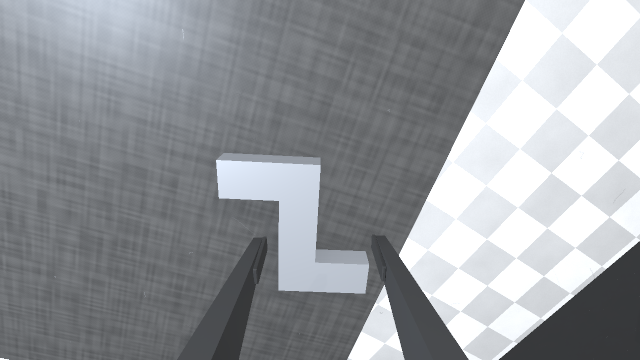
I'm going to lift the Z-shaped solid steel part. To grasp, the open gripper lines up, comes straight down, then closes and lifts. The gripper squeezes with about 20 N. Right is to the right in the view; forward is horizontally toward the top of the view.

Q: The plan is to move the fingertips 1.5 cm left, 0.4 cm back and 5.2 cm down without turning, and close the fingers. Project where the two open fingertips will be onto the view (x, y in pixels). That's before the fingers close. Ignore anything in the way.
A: [258, 211] and [339, 209]

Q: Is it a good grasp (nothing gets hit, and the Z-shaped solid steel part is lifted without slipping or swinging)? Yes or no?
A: Yes

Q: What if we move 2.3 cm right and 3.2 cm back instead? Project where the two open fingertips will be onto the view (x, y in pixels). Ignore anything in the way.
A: [306, 285] and [404, 284]

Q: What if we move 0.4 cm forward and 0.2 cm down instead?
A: [267, 235] and [371, 233]
